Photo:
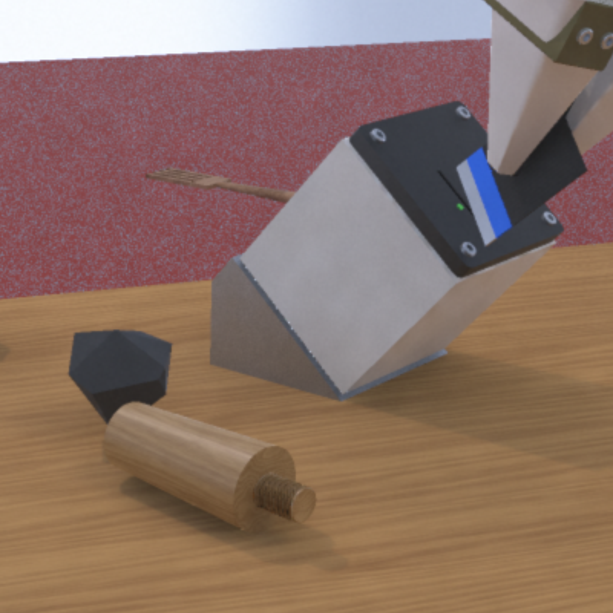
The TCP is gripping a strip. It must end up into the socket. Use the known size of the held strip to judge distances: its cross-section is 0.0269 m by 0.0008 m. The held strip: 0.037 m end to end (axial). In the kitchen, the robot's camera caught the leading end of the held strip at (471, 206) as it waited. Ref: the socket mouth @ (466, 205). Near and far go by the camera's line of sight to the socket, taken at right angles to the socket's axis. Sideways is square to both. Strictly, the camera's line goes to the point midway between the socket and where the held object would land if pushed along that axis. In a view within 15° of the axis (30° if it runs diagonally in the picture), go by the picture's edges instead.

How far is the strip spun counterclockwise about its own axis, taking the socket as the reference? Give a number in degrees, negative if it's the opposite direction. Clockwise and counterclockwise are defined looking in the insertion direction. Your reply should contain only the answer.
-22.7

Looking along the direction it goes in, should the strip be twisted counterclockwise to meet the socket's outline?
Yes.

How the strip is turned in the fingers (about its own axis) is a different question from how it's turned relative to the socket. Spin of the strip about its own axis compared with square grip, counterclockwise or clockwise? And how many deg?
Clockwise, 0.6°

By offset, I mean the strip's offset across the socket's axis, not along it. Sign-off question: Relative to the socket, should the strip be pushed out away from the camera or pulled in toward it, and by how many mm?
Out away from the camera, 29.1 mm

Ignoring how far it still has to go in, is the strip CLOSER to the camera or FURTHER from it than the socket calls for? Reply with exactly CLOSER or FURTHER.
CLOSER

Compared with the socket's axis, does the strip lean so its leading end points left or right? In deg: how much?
Left, 7.2°

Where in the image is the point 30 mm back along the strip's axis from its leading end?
(551, 144)

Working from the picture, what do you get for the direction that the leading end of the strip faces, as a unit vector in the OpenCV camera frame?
[-0.59, 0.46, 0.66]

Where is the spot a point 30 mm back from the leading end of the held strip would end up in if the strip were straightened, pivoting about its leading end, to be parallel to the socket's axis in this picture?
(540, 135)

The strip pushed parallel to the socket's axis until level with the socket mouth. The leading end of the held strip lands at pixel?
(434, 244)

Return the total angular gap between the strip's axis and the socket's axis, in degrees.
7.3°
